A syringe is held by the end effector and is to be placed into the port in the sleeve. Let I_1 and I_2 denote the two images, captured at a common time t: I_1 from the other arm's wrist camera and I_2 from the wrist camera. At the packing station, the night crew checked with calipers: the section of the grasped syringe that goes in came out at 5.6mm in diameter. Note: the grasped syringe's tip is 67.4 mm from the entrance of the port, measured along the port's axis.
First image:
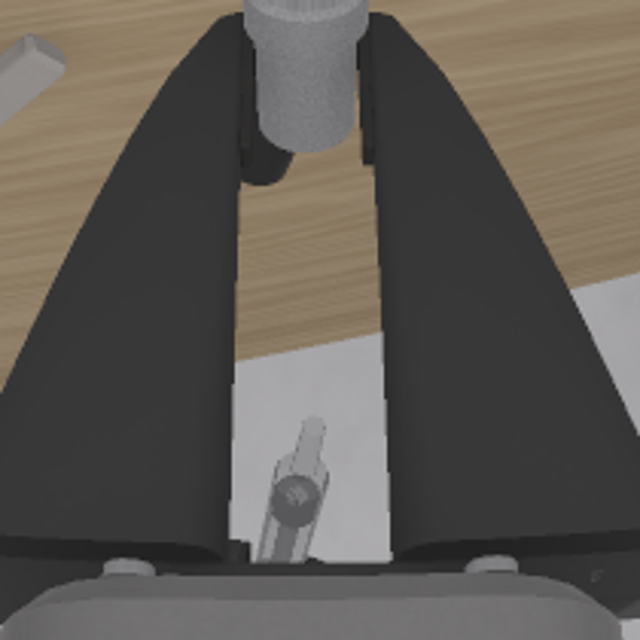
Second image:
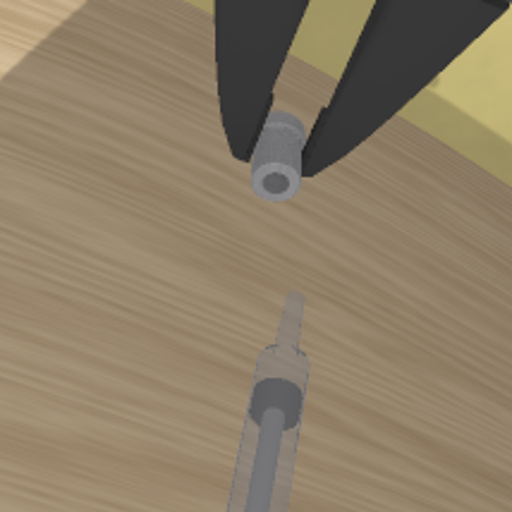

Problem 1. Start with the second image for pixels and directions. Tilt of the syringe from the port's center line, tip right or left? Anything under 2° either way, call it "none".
Right
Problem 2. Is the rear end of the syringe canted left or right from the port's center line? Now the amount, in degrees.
6.5° left
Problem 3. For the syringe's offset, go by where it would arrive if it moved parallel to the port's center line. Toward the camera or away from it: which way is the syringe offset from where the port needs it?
Toward
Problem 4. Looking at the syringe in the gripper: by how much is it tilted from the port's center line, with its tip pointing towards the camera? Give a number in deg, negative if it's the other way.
-2.4
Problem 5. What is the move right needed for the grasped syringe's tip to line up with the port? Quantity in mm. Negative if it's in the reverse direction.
-6.0
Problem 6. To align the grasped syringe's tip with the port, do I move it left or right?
Left
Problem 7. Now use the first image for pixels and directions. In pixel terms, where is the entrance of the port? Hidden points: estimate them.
(306, 119)
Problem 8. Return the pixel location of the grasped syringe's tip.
(314, 425)
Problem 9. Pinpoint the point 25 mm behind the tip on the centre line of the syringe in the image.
(300, 482)
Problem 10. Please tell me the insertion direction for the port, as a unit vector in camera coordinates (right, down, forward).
[-0.01, -0.72, -0.69]
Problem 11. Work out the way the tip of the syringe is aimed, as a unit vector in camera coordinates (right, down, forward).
[0.11, -0.72, -0.68]
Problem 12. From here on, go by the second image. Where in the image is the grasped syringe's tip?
(295, 297)
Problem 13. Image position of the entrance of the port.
(275, 183)
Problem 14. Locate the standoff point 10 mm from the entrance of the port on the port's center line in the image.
(275, 203)
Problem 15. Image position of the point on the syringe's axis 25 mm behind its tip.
(282, 371)
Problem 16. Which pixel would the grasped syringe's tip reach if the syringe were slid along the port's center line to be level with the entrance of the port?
(296, 140)
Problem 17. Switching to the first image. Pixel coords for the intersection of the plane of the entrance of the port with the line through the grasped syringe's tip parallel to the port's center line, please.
(313, 202)
